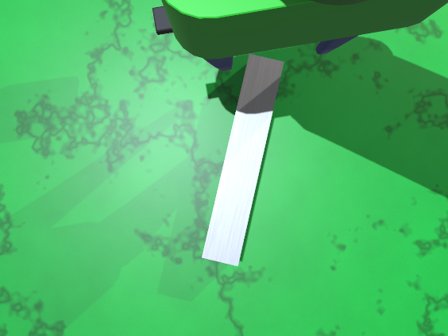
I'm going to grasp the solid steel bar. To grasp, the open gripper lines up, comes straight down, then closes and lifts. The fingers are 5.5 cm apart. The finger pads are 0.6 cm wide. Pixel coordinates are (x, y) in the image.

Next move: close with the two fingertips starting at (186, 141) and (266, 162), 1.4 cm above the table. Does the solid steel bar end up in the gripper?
Yes.
